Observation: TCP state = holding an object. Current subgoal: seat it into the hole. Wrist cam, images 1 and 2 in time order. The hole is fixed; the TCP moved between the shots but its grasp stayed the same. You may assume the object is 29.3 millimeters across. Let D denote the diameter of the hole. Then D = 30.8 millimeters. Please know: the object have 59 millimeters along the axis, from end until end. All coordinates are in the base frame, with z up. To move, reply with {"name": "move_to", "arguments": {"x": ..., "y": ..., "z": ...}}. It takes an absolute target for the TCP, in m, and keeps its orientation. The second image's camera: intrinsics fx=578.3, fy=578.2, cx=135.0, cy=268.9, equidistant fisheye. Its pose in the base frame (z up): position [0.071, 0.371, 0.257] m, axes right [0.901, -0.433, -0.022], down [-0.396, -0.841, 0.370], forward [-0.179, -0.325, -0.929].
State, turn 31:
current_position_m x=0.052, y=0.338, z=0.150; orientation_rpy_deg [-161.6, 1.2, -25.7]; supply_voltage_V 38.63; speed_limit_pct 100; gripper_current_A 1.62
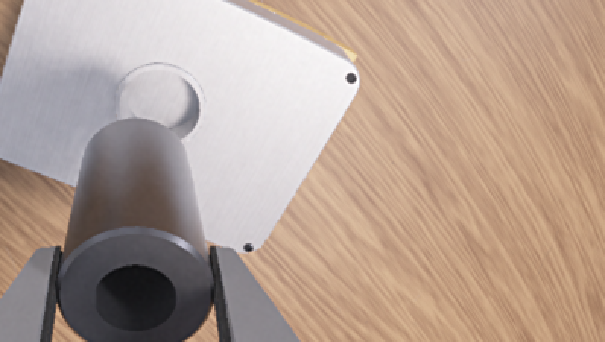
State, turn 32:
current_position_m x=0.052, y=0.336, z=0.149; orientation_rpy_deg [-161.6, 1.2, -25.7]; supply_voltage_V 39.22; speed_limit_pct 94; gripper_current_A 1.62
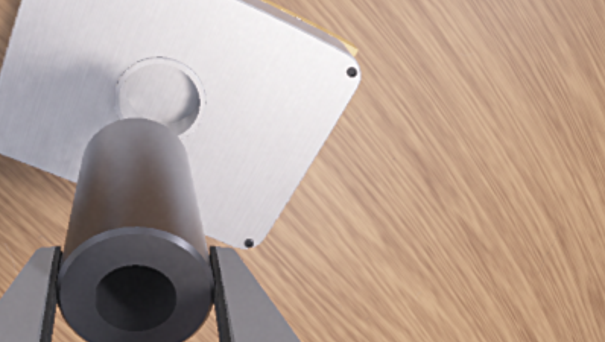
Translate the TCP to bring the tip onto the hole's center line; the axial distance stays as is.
{"name": "move_to", "arguments": {"x": 0.050, "y": 0.331, "z": 0.147}}
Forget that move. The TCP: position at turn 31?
x=0.052, y=0.338, z=0.150
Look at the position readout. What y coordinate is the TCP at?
0.336 m
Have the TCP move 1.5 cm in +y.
{"name": "move_to", "arguments": {"x": 0.052, "y": 0.351, "z": 0.149}}
